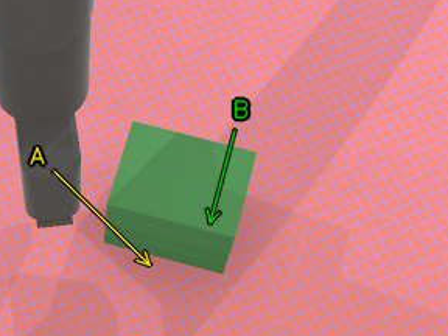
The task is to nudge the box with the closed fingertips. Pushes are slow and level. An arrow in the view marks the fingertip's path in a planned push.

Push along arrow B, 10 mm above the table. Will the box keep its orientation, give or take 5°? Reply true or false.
false
